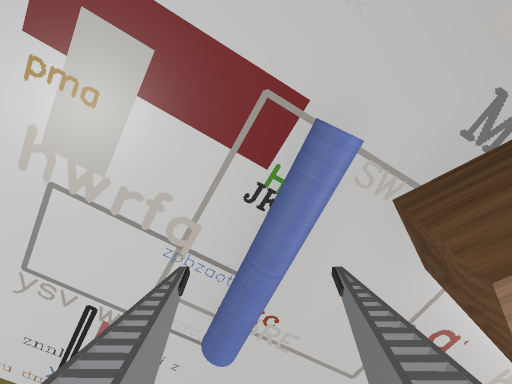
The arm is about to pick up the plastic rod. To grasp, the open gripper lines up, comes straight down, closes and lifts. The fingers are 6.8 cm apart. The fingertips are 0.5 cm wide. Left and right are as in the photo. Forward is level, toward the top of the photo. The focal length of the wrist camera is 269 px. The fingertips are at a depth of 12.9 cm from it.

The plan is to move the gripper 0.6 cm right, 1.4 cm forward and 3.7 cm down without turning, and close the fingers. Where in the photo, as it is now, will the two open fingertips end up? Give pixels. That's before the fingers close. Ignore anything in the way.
[213, 211] and [328, 211]

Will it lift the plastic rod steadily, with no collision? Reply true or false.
true
